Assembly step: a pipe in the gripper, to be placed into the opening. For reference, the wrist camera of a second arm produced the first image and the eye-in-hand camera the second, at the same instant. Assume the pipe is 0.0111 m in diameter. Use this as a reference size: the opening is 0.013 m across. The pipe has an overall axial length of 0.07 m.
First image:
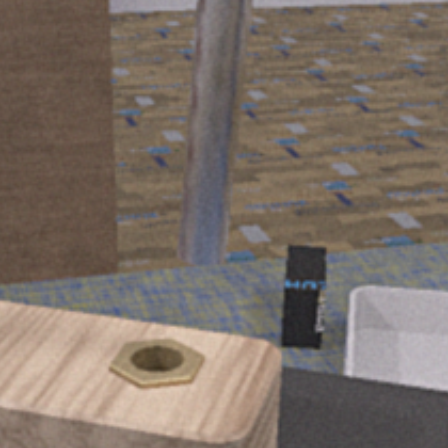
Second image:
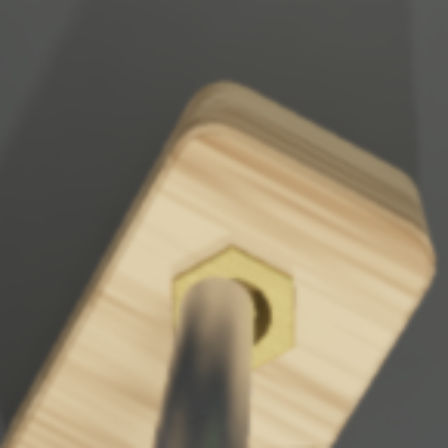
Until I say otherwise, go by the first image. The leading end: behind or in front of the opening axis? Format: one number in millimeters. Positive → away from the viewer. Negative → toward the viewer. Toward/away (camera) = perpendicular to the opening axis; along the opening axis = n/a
3.3
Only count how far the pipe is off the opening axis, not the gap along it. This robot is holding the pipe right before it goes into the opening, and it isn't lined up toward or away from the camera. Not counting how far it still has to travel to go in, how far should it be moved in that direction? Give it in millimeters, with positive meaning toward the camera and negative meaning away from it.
+3.3 mm
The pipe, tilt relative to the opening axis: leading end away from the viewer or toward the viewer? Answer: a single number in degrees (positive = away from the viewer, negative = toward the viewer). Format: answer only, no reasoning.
1
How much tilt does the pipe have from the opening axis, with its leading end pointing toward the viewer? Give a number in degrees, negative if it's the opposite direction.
-1
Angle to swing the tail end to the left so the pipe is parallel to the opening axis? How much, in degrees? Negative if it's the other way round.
4
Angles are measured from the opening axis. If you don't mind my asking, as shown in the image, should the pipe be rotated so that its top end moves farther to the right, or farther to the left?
Its top end should move 4° farther to the left.
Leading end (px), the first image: (201, 255)
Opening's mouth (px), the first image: (157, 358)
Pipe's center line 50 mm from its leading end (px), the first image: (222, 25)
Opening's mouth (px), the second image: (233, 315)
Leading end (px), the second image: (216, 312)
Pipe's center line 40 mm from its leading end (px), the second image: (204, 418)
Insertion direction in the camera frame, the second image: [0.08, -0.19, 0.98]
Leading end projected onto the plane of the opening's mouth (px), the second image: (226, 254)
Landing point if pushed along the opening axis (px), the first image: (199, 352)
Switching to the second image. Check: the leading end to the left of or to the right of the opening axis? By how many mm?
Left, 2.6 mm
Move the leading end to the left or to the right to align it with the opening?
Right
